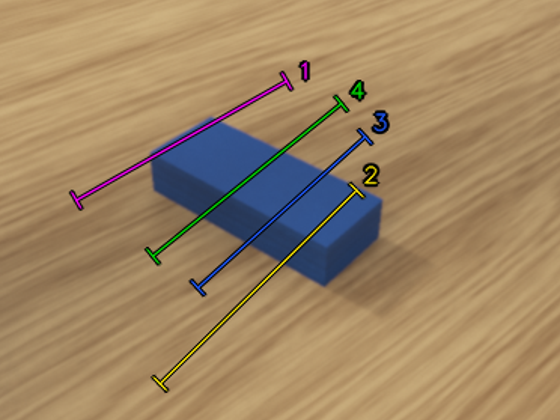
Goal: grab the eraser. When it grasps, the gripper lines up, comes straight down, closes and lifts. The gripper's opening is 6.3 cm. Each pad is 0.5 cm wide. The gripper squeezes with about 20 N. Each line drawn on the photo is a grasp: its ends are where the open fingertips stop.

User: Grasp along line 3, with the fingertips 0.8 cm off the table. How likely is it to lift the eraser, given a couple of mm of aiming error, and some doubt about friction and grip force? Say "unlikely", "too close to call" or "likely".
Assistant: likely
